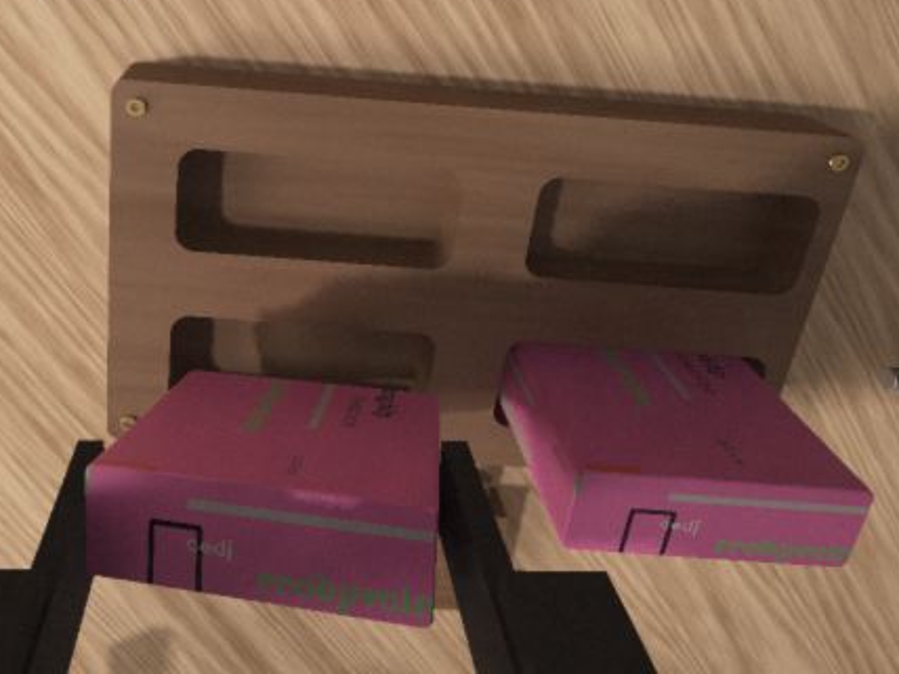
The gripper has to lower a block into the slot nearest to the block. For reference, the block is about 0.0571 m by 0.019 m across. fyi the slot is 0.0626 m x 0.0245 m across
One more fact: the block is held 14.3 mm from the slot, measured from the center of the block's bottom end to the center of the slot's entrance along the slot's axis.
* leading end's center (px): (308, 422)
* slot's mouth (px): (300, 369)
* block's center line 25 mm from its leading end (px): (287, 468)
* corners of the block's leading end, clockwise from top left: (187, 368), (440, 394), (436, 480), (185, 449)
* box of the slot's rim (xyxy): [167, 314, 438, 421]
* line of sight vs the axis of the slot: 34°
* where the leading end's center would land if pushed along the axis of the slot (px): (306, 385)
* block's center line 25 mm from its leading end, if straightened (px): (313, 504)
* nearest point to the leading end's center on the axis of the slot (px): (302, 406)
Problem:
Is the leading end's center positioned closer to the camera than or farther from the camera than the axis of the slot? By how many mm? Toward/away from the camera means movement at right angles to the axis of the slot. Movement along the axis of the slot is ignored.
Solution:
4.5 mm farther
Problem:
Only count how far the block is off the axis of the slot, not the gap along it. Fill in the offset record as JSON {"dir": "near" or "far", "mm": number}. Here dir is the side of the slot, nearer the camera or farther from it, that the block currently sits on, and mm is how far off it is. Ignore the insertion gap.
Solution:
{"dir": "far", "mm": 4.5}
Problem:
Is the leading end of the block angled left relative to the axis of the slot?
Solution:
no
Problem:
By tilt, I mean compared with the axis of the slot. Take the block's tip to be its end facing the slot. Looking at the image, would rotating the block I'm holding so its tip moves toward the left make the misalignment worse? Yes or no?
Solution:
No
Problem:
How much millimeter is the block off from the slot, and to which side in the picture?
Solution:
1.2 mm to the right
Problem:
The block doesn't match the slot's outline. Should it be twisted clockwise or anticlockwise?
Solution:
clockwise
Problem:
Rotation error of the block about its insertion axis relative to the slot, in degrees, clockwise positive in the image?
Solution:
-5
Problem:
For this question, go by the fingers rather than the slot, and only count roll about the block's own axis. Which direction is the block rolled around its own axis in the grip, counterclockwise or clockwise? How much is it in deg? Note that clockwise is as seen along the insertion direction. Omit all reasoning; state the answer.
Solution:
2° clockwise
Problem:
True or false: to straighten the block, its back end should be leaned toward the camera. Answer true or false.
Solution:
false
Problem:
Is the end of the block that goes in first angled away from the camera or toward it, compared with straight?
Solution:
away
